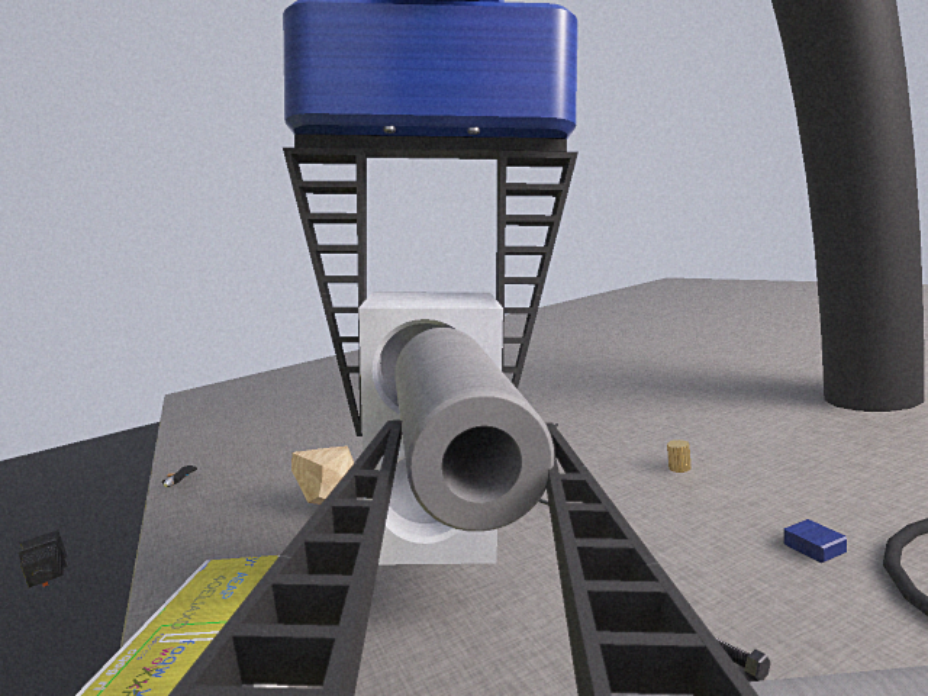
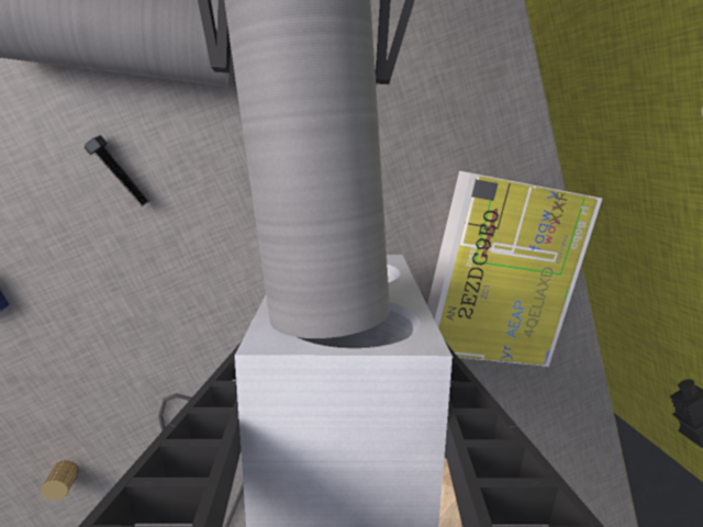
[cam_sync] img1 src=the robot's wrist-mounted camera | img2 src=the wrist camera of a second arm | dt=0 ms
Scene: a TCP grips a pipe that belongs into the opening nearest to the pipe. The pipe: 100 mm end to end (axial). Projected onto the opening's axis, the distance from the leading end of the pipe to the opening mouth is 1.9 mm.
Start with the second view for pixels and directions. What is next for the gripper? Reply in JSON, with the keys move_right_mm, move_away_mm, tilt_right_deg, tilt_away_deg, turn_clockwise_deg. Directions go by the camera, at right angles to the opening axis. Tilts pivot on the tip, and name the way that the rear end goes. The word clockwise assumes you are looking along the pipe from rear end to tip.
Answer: {"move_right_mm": 7.0, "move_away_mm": -0.7, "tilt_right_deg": 5, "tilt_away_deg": 0, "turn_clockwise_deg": 0}
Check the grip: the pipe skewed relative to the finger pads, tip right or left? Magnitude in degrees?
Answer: 9° right
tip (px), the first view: (442, 373)
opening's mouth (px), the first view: (425, 371)
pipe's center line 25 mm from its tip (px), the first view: (448, 389)
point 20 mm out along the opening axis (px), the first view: (424, 383)
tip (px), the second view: (330, 313)
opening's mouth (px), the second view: (351, 319)
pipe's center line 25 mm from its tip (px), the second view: (322, 236)
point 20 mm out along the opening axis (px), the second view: (352, 259)
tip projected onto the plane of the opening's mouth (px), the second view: (330, 318)
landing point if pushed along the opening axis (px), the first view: (442, 372)
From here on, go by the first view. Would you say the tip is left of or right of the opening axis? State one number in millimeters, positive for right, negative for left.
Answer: 7.0
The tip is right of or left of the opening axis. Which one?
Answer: right
